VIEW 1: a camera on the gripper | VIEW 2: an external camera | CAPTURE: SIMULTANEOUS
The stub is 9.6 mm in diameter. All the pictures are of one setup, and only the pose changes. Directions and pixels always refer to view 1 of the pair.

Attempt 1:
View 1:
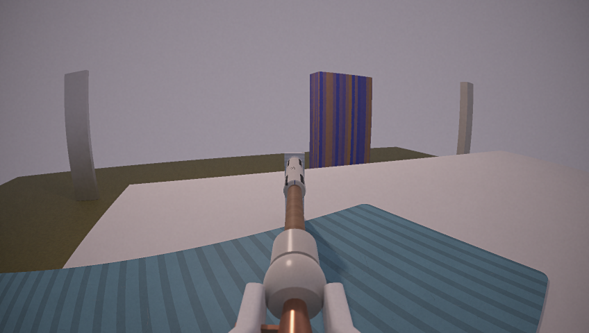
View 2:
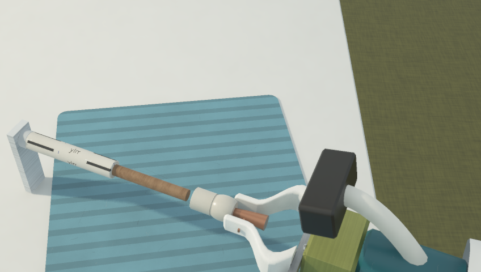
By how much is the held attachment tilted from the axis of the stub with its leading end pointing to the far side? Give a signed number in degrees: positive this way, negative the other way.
0
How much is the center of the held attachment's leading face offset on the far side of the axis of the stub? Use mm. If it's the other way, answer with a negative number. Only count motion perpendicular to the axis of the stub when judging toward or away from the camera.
0
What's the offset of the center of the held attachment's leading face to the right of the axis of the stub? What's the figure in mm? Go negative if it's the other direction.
0
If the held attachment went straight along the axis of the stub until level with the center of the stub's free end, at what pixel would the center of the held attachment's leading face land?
(294, 240)
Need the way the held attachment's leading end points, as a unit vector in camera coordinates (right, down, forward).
[0.00, -0.23, 0.97]

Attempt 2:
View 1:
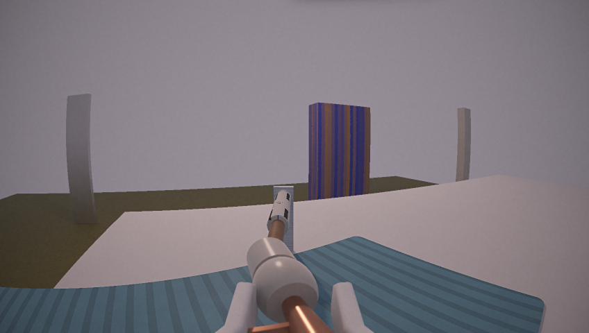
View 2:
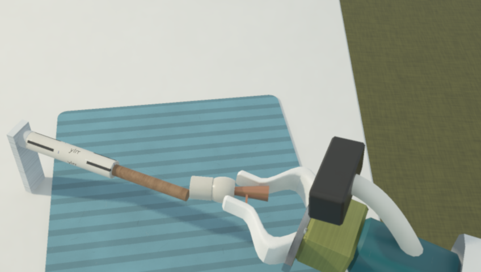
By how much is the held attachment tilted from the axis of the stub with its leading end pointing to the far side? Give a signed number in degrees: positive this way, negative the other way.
4
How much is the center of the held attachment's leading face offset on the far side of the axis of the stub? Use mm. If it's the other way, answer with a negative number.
-10
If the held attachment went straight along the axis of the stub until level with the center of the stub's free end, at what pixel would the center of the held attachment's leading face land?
(268, 254)
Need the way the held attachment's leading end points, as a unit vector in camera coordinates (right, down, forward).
[-0.31, -0.09, 0.95]

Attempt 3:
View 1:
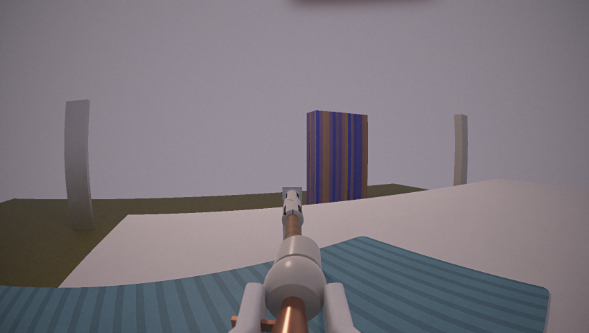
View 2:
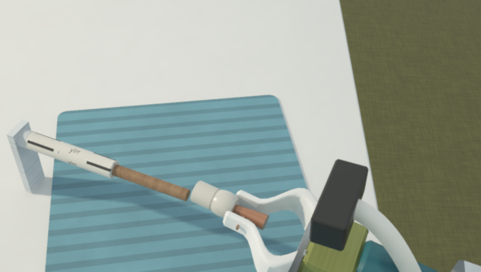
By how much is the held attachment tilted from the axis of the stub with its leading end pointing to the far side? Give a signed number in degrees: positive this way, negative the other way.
-3
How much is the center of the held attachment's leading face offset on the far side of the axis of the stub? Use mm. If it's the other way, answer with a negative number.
-6
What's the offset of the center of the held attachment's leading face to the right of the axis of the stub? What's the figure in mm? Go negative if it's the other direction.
2
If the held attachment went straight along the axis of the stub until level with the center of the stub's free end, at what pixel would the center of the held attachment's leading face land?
(298, 248)
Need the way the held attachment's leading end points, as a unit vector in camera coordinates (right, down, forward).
[0.06, -0.12, 0.99]

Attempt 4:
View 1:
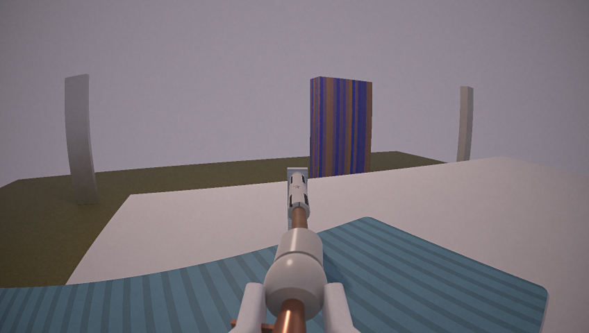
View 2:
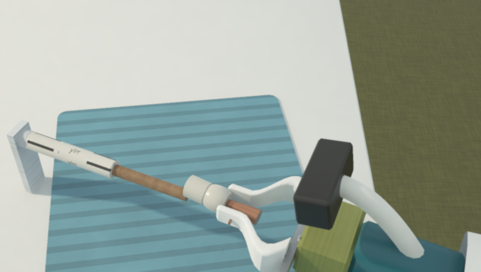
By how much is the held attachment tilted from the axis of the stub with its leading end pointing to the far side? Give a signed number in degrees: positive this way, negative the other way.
-2
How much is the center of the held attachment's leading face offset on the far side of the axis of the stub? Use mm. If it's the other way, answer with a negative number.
-13
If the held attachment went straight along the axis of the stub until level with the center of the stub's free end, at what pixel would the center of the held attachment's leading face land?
(300, 244)
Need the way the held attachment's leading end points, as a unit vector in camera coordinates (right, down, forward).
[0.09, -0.24, 0.97]

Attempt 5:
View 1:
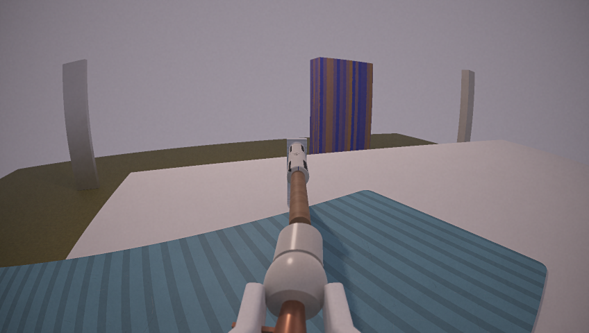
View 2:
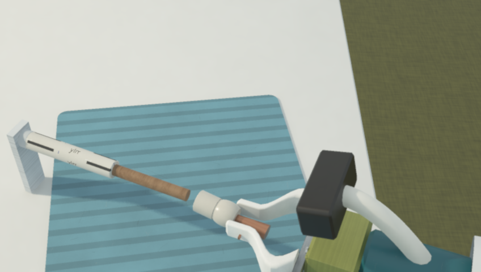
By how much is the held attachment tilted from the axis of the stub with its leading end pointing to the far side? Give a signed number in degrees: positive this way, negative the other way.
-3
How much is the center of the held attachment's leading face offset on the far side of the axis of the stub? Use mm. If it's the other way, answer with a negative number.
1
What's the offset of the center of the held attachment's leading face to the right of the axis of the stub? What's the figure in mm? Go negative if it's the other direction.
0
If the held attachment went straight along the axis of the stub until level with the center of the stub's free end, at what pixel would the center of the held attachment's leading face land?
(299, 229)
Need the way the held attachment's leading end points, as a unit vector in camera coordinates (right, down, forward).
[0.08, -0.33, 0.94]
